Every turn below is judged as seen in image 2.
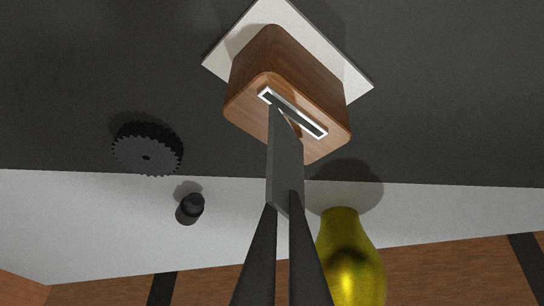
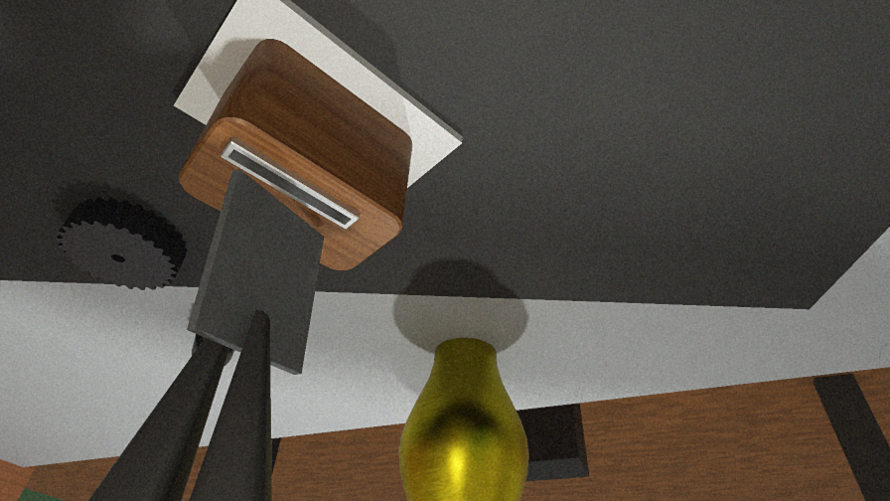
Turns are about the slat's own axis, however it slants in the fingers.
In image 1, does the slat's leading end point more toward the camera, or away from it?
Away
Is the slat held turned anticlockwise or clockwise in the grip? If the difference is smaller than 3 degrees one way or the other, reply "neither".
Anticlockwise
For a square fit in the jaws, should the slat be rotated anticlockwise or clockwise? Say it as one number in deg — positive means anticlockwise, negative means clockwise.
-23.7
